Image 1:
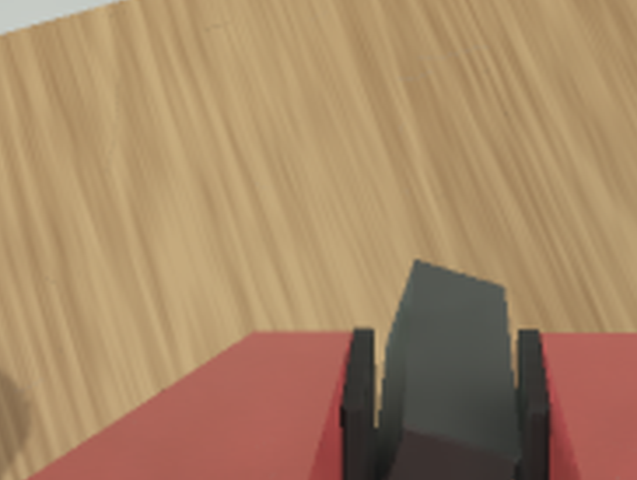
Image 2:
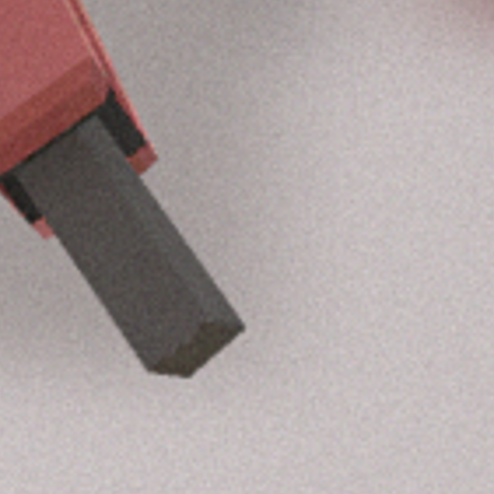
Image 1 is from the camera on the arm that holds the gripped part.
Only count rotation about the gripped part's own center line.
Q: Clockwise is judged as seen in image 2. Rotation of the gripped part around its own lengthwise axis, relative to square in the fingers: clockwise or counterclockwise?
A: counterclockwise
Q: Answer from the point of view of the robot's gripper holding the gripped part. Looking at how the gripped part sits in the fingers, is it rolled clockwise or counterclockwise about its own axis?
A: clockwise
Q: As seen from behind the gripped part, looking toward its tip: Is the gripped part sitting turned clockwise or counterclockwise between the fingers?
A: clockwise
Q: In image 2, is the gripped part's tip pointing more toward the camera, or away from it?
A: toward
